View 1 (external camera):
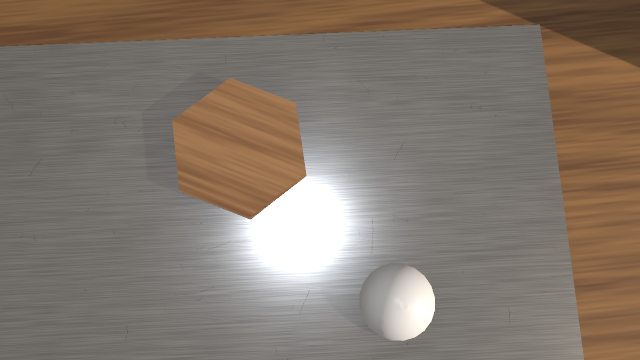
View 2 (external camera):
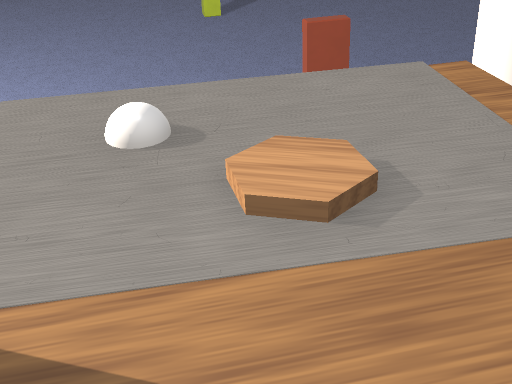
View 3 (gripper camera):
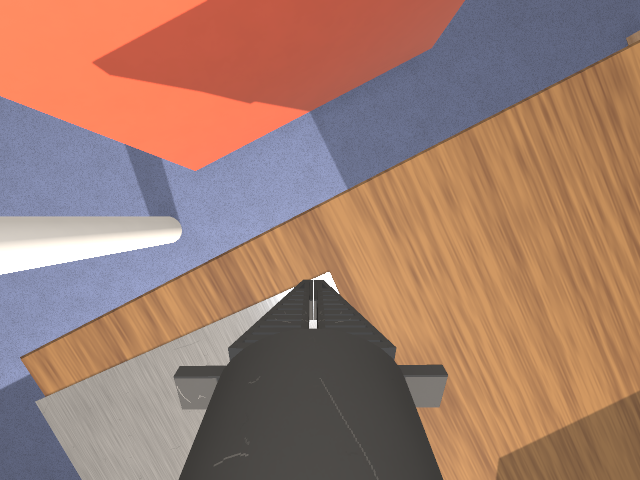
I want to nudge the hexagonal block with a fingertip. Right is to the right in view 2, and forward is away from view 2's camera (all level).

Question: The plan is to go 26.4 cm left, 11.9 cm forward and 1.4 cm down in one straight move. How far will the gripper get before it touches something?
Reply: About 27.2 cm
